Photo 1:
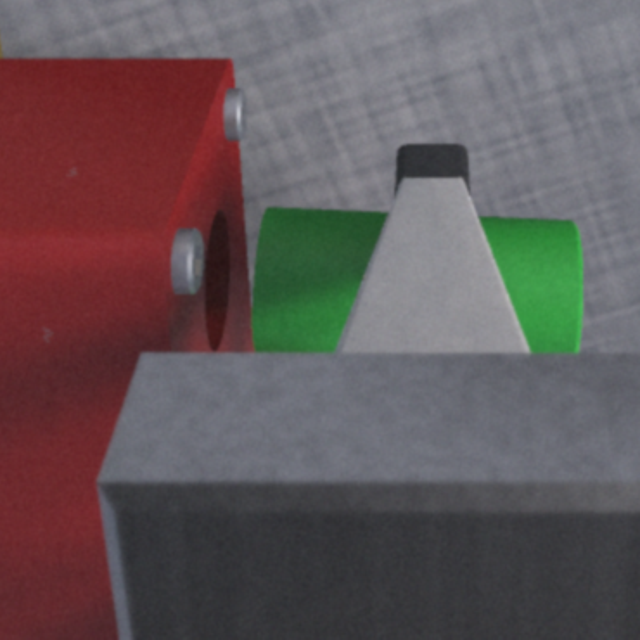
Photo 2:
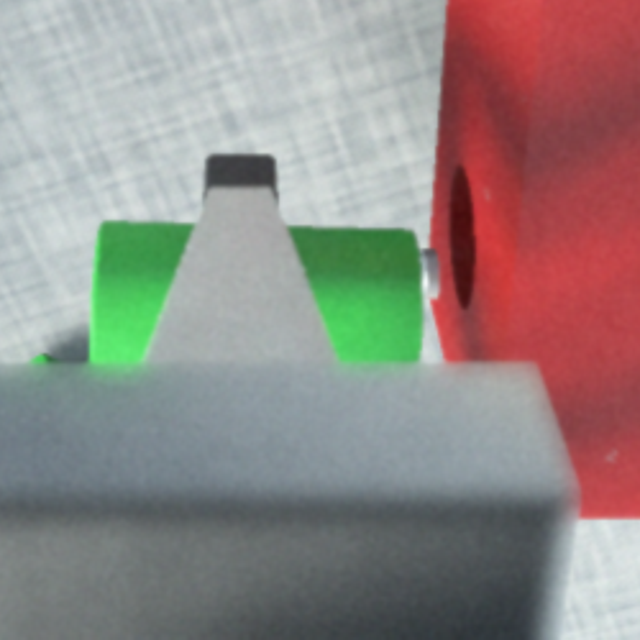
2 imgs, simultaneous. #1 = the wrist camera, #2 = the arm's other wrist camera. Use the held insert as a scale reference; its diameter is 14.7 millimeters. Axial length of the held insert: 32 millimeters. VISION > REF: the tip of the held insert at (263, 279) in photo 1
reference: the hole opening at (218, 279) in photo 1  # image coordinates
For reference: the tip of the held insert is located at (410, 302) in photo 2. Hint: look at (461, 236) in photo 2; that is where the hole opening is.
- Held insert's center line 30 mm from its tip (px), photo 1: (558, 292)
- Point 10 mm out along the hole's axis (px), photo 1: (311, 279)
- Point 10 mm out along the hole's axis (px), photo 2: (365, 236)
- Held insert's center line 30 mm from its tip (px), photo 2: (112, 294)
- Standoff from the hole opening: 0.58 cm
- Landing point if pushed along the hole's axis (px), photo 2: (468, 302)
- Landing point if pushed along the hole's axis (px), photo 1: (205, 279)
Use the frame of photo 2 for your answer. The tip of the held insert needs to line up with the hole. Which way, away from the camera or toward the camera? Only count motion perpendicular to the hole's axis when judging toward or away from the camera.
Away
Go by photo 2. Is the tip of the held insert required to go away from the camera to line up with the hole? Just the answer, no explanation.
Yes
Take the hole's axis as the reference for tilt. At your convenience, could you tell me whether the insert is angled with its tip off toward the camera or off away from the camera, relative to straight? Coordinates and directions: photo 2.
Away
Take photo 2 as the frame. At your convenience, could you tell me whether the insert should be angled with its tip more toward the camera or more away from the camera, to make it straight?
Toward
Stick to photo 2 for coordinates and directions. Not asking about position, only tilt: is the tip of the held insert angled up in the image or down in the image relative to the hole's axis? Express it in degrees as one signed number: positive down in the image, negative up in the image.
1
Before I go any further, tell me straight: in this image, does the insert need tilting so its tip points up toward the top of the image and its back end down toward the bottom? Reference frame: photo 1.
No
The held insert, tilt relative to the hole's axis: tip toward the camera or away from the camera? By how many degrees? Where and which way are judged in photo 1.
Toward, 1°
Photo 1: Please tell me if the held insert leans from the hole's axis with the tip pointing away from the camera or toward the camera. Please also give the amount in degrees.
Toward, 1°
